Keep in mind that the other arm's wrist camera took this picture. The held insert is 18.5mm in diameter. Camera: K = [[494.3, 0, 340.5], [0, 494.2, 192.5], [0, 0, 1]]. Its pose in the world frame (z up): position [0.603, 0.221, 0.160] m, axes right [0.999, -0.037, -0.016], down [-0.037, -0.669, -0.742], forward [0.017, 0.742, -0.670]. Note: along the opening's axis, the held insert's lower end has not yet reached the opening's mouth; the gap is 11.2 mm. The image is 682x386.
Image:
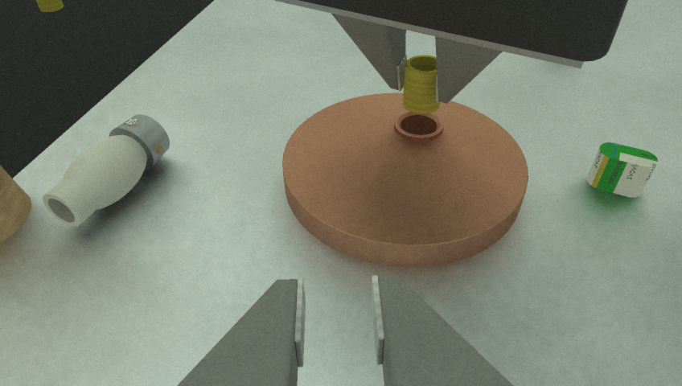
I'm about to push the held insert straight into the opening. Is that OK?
Yes. It's lined up and straight, so push it straight in.
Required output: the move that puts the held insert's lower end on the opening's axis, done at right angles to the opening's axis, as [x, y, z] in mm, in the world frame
[0.0, 0.0, 0.0]
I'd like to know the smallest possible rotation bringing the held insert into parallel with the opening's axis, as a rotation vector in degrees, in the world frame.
[0, 0, 0]
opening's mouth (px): [418, 122]
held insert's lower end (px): [420, 103]
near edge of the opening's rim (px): [417, 133]
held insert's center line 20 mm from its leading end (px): [424, 67]
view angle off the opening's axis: 56.3°
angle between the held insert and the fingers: 15.1°
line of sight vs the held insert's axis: 58.4°
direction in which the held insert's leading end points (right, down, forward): [0.02, 0.74, 0.67]
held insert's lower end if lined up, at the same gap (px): [420, 103]
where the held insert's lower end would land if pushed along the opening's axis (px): [418, 122]
